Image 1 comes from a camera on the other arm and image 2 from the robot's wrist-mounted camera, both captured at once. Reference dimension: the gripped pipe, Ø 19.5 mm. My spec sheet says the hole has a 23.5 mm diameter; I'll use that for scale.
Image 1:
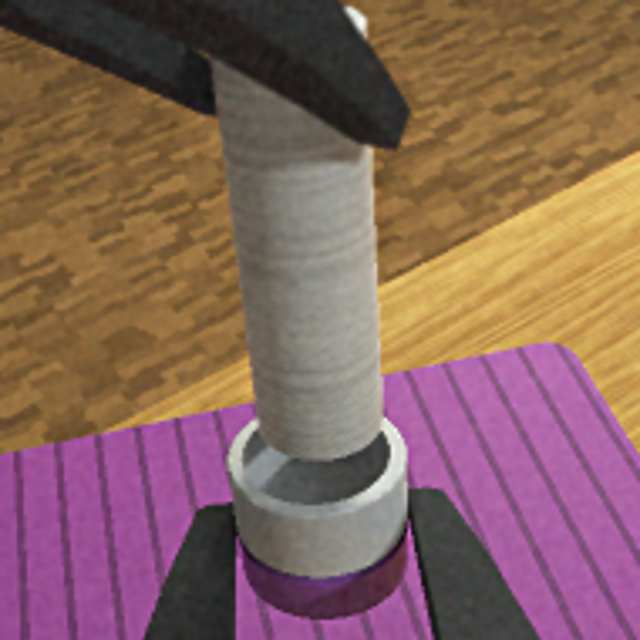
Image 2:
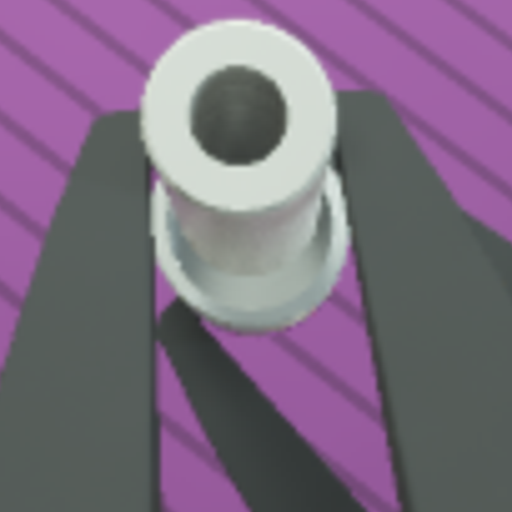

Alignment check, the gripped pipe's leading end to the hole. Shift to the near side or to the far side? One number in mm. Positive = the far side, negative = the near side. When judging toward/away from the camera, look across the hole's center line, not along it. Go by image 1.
-1.4

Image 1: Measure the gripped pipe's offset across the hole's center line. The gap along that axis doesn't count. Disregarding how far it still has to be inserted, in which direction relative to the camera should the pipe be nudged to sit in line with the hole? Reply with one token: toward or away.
toward

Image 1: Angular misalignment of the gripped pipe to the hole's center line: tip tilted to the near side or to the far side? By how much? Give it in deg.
0°

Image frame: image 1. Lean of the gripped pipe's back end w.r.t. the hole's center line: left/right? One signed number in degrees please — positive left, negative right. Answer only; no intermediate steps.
0
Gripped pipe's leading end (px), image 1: (319, 418)
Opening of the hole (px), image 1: (315, 452)
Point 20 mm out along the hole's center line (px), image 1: (305, 347)
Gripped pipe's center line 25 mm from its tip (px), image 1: (307, 280)
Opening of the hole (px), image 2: (249, 221)
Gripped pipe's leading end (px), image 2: (247, 202)
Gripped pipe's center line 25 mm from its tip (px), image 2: (244, 173)
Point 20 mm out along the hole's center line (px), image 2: (247, 201)
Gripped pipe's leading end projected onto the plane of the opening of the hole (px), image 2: (247, 208)
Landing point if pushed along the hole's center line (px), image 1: (322, 446)
